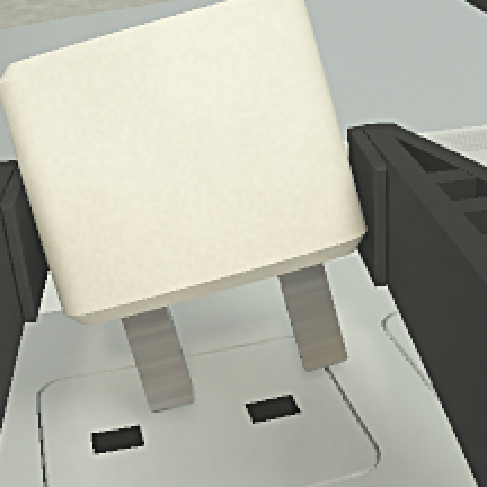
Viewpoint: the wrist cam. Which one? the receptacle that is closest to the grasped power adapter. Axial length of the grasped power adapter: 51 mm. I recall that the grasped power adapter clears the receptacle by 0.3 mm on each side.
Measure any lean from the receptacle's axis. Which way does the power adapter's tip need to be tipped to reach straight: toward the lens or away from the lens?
Away from the lens, by 17°.
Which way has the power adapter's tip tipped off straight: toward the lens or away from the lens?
Toward the lens, by 17°.
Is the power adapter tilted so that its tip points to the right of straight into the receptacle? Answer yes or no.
yes
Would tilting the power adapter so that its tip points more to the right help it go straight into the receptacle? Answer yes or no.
no
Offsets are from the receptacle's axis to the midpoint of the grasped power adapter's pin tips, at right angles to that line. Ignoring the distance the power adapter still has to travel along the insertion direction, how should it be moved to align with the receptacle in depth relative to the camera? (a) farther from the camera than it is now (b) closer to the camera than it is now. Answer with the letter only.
b
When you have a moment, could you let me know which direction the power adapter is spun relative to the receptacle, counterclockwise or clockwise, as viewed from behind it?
Clockwise
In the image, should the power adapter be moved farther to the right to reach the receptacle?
No
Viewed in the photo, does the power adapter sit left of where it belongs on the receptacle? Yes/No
No
